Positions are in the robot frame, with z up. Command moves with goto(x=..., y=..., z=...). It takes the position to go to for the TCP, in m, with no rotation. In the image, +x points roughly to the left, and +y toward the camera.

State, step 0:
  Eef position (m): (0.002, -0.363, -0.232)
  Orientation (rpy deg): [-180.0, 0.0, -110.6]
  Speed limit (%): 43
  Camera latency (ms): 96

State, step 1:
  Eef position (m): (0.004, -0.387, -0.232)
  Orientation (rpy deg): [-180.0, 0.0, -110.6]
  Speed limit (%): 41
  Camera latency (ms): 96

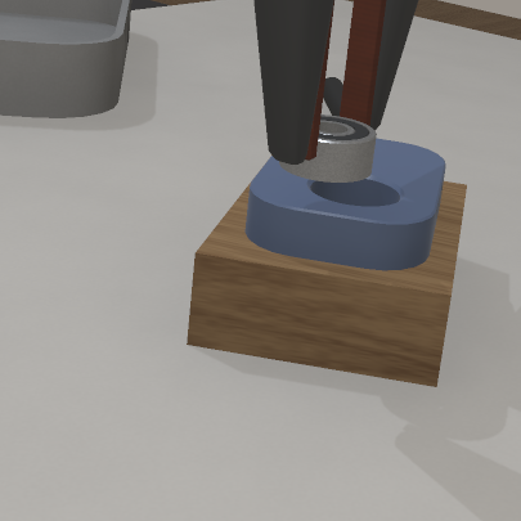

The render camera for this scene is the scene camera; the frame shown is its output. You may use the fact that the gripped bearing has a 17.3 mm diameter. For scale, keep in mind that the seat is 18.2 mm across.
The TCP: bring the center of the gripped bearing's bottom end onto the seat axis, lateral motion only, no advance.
goto(x=-0.001, y=-0.400, z=-0.232)
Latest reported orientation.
[-180.0, 0.0, -110.6]
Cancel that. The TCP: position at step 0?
(0.002, -0.363, -0.232)
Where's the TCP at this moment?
(0.004, -0.387, -0.232)
